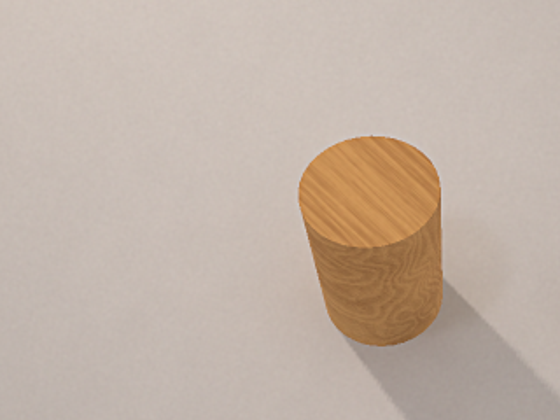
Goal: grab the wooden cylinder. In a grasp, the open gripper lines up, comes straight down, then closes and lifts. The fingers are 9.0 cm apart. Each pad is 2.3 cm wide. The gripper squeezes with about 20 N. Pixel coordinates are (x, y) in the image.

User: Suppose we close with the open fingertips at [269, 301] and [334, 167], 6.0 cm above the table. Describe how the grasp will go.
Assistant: It slips out as the fingers close.
